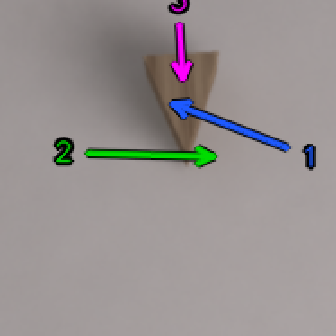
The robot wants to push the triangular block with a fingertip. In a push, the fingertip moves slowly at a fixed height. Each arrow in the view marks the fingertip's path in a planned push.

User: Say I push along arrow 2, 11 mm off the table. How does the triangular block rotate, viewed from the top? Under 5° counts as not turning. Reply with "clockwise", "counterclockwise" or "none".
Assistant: counterclockwise
